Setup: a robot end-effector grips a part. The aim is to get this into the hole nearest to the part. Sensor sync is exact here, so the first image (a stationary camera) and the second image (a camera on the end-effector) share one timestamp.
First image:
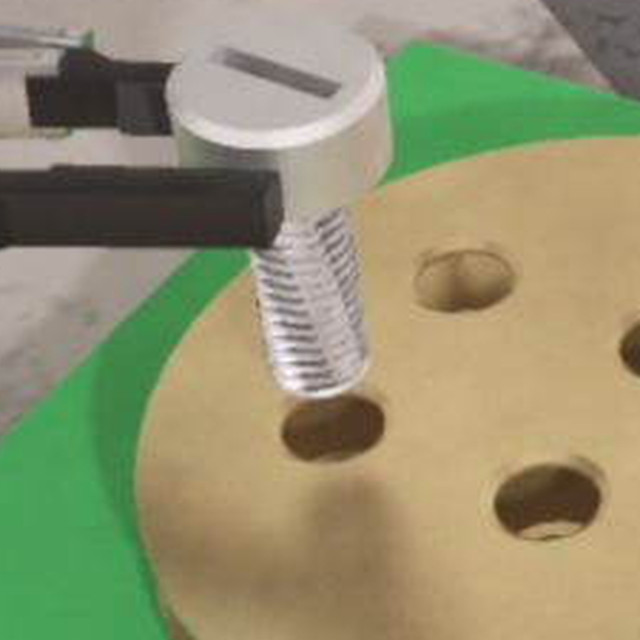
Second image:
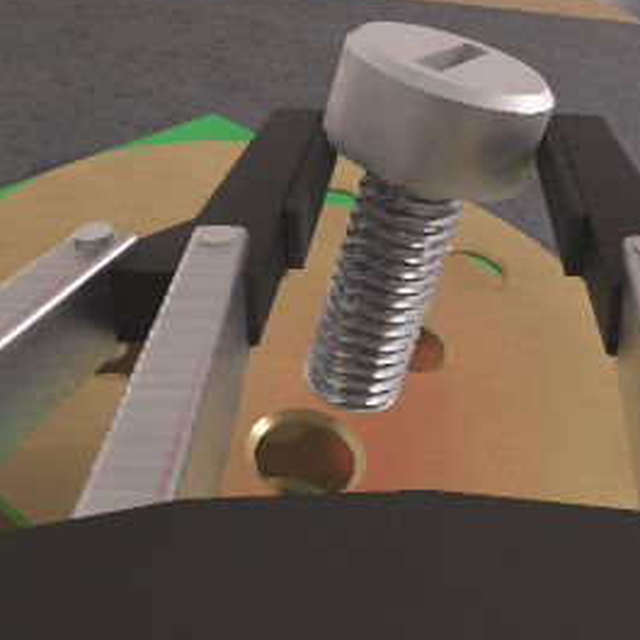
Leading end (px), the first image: (319, 365)
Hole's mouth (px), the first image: (332, 421)
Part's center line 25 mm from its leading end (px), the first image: (304, 267)
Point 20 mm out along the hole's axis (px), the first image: (317, 345)
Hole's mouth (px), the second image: (306, 452)
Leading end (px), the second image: (350, 382)
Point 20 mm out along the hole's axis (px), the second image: (329, 375)
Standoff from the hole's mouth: 18.8 mm
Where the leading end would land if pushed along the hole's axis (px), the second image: (328, 453)
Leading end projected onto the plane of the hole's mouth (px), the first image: (333, 436)
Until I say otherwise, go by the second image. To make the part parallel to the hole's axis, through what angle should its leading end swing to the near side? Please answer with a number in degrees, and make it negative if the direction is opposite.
-2
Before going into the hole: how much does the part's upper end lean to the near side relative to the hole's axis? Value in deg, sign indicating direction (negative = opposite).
-2
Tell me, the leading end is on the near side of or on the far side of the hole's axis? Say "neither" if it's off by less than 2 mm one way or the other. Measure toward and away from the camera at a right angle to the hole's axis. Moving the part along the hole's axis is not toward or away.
neither
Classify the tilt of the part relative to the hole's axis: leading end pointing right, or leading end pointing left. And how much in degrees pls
Left, 1 degree
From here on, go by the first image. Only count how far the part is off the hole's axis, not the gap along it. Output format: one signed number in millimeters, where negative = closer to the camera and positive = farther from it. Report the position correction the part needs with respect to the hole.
4.5
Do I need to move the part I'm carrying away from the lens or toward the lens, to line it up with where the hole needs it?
I need to move it away from the lens.
